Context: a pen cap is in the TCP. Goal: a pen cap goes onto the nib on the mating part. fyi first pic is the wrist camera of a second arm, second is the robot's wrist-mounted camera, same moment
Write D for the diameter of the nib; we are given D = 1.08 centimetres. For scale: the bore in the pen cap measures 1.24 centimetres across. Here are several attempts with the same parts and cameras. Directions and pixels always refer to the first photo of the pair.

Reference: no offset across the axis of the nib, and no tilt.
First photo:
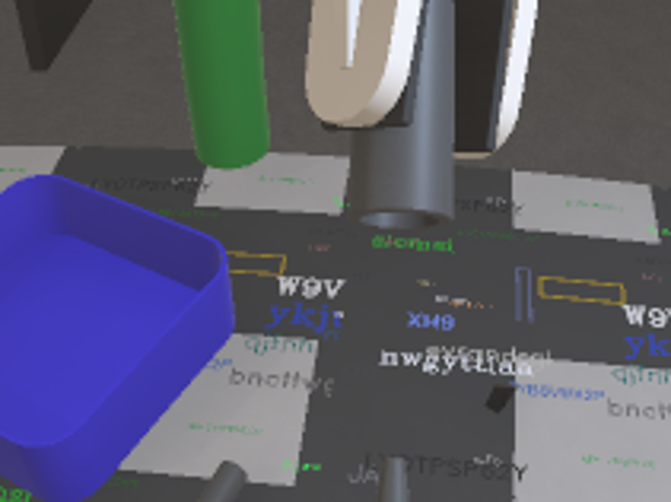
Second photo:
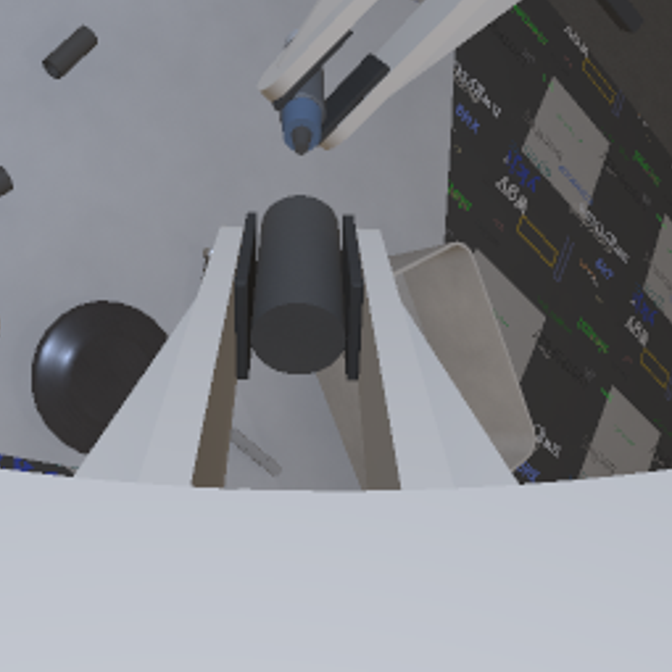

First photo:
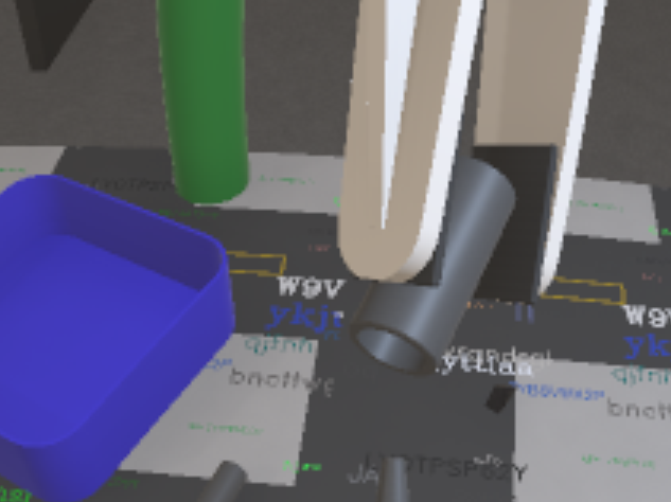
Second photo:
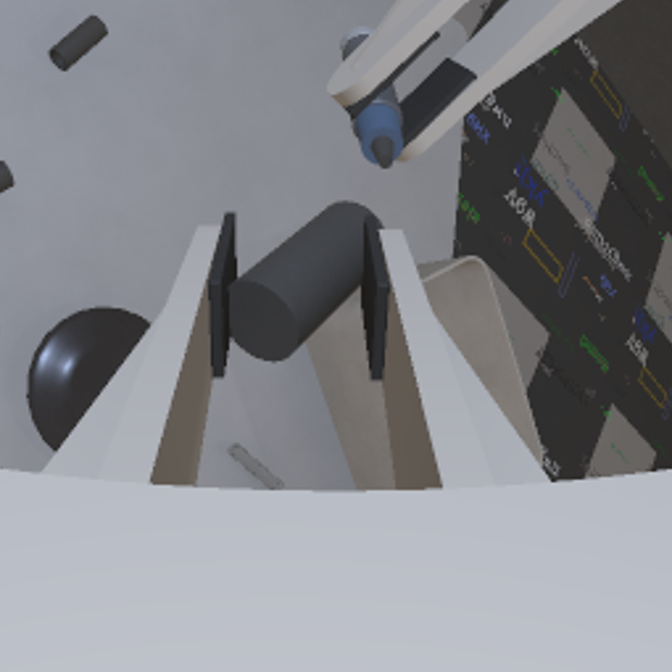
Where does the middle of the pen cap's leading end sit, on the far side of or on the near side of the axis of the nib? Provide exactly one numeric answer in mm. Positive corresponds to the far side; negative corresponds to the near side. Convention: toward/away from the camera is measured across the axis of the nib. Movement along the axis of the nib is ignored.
11.5
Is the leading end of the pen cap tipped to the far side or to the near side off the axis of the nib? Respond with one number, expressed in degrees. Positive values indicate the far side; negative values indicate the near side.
-21
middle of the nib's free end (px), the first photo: (393, 458)

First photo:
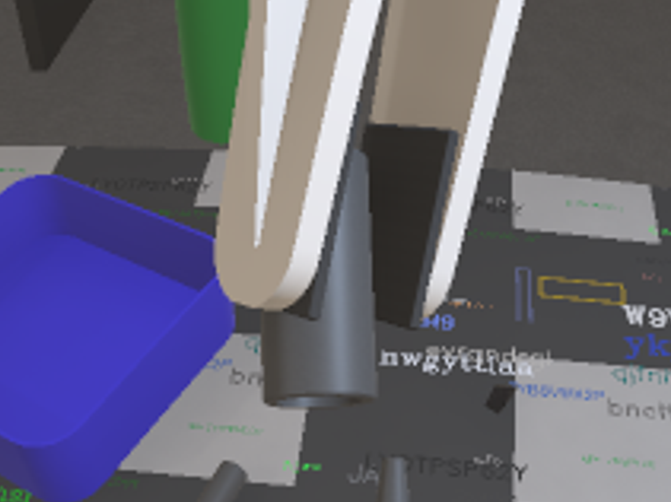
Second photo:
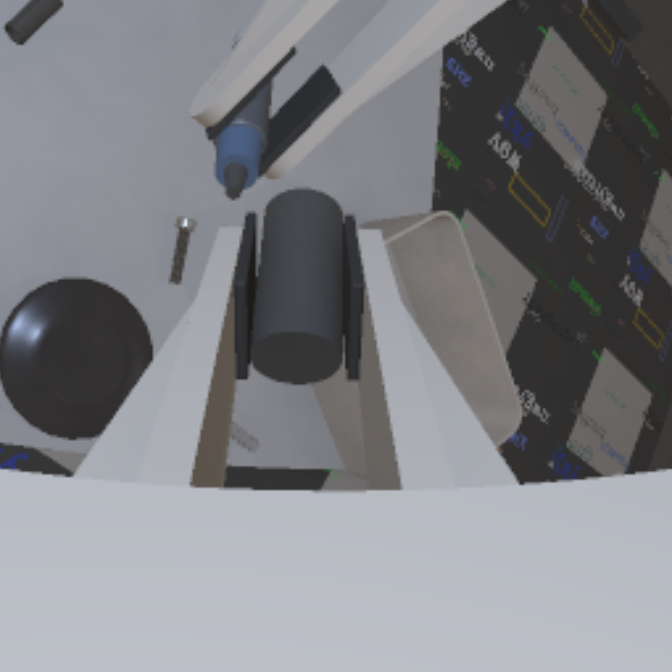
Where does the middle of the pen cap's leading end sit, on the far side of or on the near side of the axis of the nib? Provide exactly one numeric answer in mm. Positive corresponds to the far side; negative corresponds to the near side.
-10.5
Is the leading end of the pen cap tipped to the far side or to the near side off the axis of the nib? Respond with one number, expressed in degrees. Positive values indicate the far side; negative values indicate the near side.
-7
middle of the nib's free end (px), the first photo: (393, 458)

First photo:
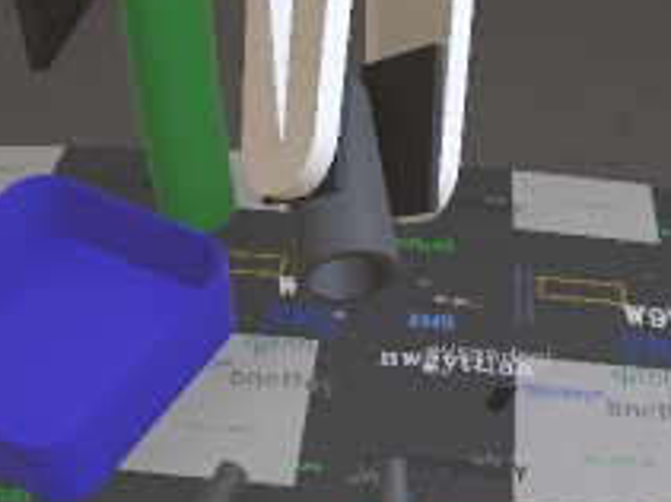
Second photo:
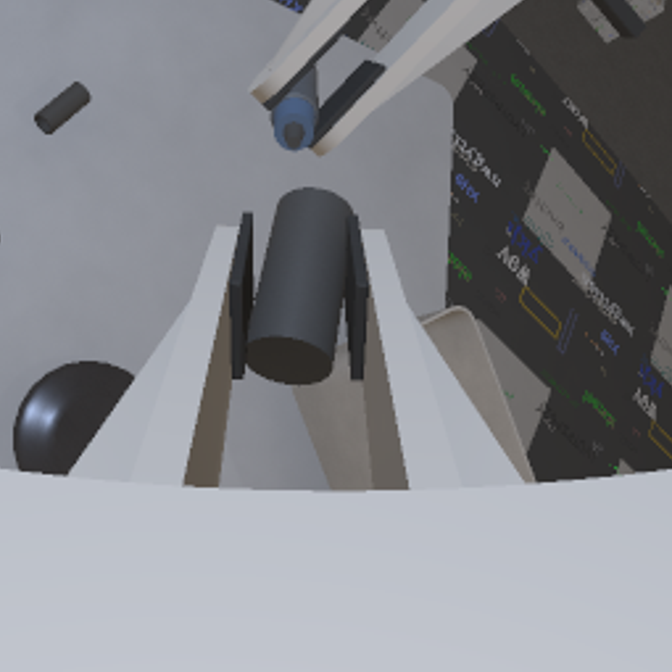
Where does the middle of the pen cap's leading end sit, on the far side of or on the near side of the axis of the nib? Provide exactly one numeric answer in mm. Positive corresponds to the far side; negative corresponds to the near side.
1.0
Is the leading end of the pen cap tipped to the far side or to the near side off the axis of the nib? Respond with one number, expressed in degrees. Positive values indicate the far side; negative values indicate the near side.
-23
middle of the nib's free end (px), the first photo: (393, 458)

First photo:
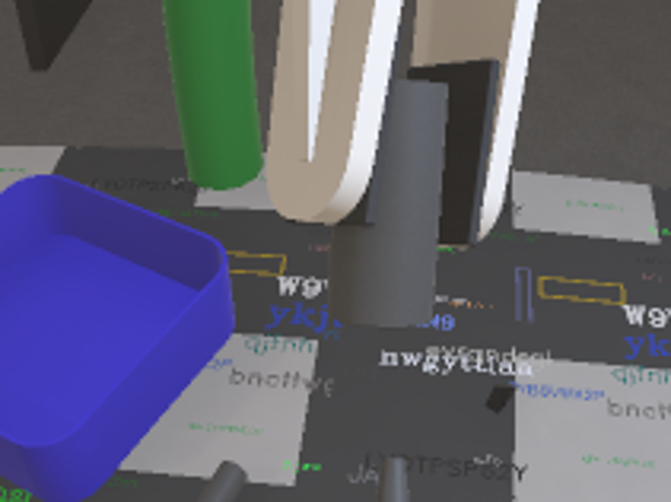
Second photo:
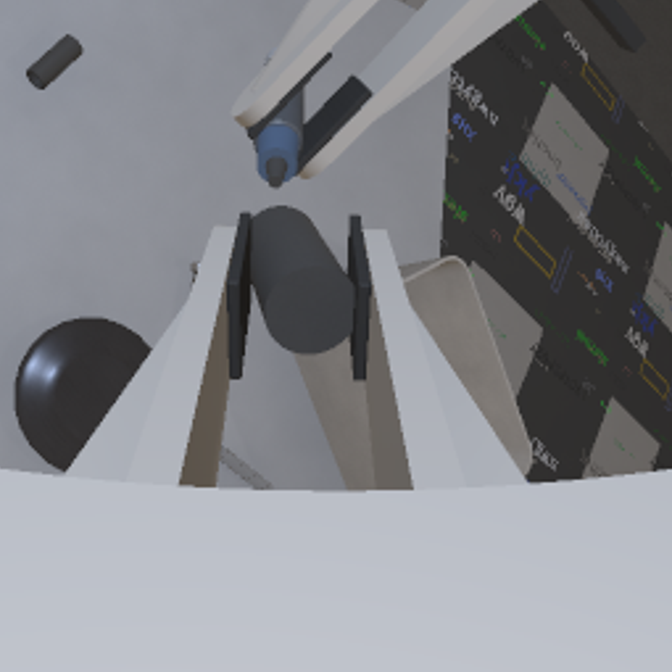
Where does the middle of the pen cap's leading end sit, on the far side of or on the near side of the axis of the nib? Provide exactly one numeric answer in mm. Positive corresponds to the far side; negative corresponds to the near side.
0.6
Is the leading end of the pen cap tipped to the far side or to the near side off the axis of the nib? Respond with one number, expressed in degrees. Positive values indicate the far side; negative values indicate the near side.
18
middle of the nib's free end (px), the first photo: (393, 458)
